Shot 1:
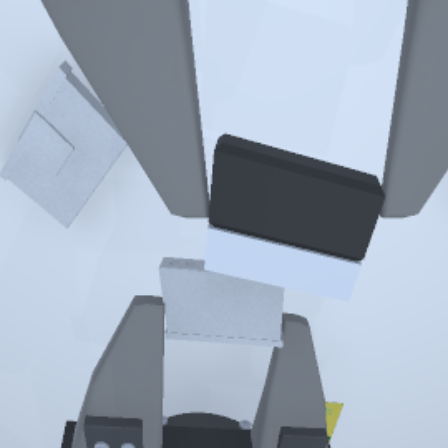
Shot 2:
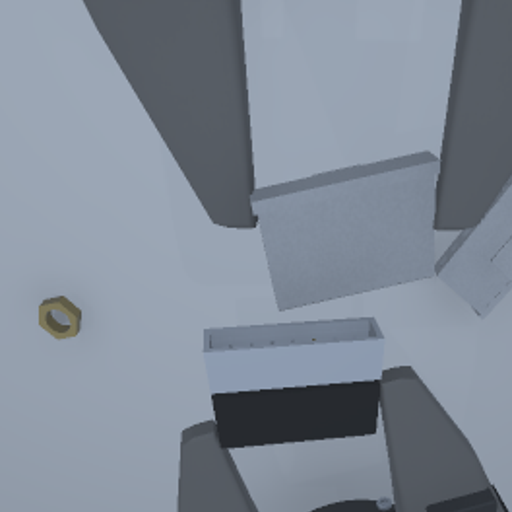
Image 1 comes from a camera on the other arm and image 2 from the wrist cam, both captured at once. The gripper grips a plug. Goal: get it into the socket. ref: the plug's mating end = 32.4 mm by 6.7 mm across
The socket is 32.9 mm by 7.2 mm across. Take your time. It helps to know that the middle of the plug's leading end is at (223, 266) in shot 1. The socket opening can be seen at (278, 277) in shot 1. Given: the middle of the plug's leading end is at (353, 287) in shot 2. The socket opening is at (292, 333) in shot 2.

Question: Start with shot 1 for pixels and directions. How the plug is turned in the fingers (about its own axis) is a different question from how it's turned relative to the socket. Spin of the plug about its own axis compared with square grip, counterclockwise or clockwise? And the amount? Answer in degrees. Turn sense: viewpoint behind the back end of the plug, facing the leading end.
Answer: Counterclockwise, 10.7°

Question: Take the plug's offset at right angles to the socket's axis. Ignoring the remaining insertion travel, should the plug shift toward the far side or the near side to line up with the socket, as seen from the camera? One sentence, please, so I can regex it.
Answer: It should shift toward the near side.

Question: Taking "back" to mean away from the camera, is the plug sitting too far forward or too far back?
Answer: too far back

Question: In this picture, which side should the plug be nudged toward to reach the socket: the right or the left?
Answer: It should be nudged toward the right.

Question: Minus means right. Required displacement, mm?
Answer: -14.0 mm

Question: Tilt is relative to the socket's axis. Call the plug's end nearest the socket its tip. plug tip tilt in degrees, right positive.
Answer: -8.5

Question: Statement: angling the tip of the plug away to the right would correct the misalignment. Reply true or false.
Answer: true

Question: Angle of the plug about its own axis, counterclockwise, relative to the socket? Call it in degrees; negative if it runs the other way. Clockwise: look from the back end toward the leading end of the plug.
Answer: 0.8

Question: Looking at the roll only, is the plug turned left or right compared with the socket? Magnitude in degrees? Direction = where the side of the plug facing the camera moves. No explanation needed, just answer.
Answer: Left, 0.8°
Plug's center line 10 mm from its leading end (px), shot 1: (224, 304)
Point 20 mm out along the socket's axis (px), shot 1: (263, 348)
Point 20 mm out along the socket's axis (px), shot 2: (287, 220)
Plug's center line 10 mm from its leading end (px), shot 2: (347, 235)
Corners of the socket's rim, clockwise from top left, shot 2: (209, 331), (369, 319), (377, 336), (209, 348)
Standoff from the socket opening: 4.5 mm
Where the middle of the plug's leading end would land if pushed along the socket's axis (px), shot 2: (352, 309)
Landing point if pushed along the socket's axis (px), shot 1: (225, 248)

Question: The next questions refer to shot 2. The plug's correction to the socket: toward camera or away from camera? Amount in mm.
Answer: Toward camera, 11.0 mm.

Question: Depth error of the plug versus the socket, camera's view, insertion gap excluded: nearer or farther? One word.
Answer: farther
